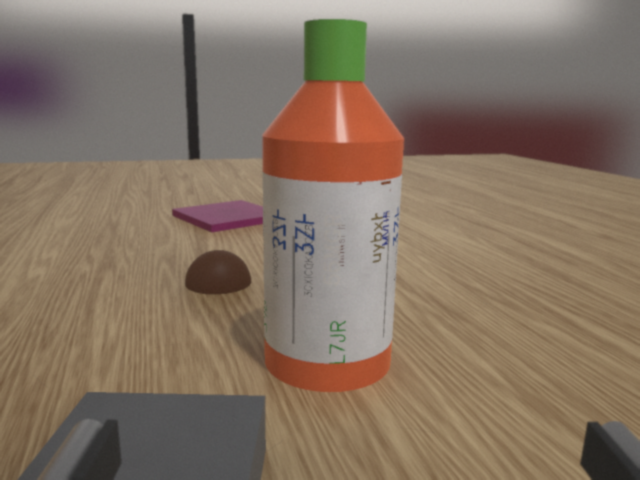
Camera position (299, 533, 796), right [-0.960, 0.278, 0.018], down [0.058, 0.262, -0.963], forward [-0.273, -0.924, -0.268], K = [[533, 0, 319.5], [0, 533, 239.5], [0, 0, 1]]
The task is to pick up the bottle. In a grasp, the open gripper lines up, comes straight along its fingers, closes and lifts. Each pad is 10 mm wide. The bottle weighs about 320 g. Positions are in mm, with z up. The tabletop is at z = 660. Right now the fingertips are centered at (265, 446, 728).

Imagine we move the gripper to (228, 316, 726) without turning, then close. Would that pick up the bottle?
No.

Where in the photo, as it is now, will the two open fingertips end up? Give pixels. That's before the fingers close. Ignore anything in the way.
(227, 253) and (437, 255)

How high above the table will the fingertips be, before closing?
66 mm
